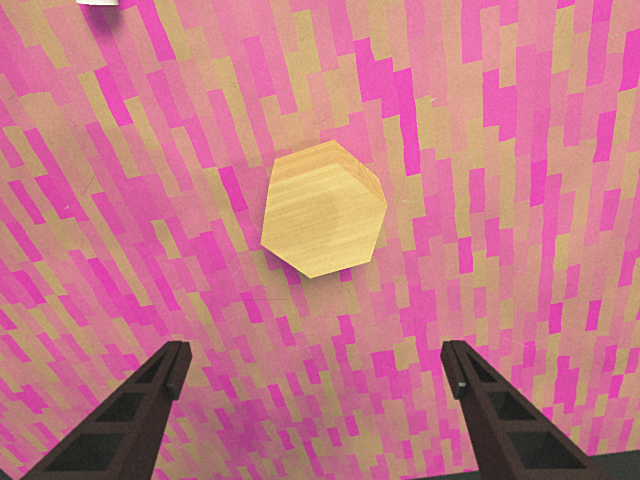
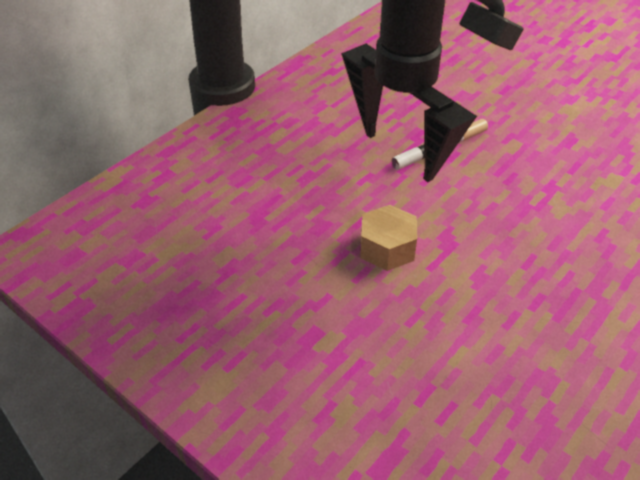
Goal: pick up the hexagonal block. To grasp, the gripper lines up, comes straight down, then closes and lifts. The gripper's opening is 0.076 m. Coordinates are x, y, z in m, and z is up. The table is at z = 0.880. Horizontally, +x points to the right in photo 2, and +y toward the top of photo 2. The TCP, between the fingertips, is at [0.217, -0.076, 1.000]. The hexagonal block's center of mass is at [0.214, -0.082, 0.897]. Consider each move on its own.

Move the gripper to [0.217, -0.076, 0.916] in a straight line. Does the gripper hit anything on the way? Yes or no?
No

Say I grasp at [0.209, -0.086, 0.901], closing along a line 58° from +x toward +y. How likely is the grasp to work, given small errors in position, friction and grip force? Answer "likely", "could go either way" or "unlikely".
likely

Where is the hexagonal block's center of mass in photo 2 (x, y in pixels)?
[388, 237]

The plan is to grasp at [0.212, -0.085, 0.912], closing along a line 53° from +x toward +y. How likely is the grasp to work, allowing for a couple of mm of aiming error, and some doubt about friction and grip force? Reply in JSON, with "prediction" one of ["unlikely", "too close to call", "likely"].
{"prediction": "too close to call"}

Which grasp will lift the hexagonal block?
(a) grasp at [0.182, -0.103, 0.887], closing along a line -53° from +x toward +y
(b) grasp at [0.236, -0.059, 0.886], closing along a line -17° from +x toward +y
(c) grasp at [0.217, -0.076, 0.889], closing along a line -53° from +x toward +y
(c)

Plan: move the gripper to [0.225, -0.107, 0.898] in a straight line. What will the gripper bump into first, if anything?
The hexagonal block
